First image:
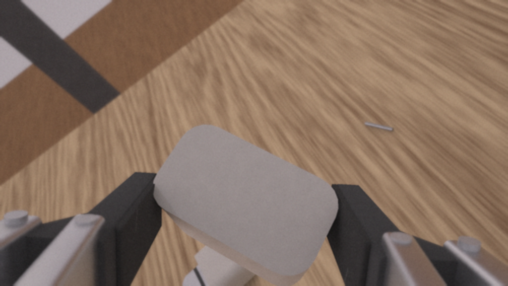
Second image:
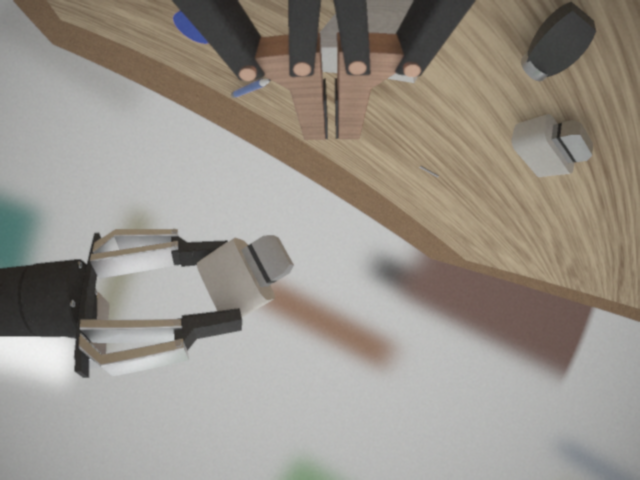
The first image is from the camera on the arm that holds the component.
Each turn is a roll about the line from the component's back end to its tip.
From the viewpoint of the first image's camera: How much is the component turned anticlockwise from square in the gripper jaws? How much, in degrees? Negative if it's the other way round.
-26

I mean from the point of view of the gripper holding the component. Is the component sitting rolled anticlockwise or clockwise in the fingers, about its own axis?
Clockwise

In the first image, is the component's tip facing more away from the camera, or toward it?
Away

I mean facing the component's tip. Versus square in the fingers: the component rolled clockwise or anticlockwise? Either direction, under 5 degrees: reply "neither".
Anticlockwise
